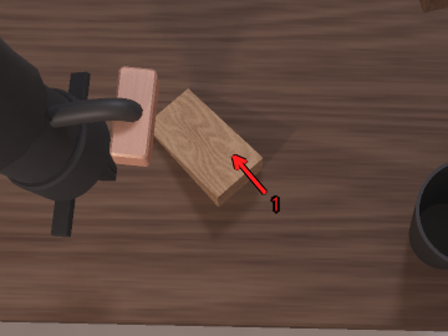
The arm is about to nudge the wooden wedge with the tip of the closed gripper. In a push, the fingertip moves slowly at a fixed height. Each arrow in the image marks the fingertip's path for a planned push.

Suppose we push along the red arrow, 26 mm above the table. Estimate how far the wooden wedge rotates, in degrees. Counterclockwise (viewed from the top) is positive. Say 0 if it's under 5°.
7
